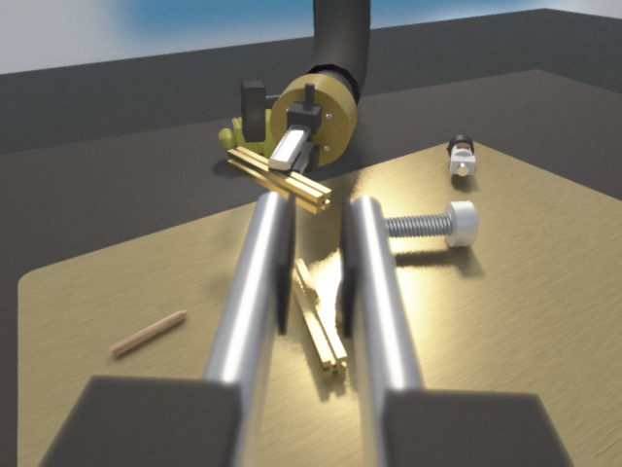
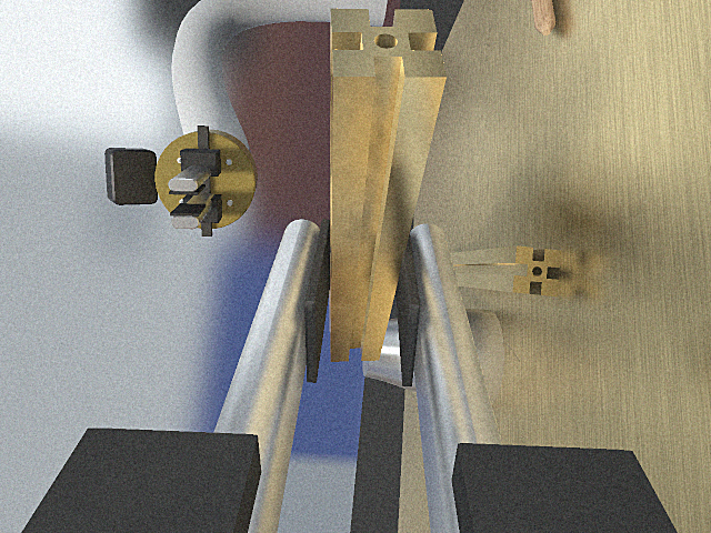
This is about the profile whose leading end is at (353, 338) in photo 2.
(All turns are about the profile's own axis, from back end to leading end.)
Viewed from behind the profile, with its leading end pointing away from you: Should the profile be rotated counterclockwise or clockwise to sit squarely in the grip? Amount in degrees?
5 degrees clockwise
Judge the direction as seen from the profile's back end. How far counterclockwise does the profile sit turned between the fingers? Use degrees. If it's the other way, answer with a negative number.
5
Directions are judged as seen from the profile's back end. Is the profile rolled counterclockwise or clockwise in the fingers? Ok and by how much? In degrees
5 degrees counterclockwise
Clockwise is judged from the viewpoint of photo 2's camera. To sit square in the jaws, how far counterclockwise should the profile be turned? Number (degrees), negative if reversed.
-5
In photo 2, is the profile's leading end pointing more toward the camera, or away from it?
away
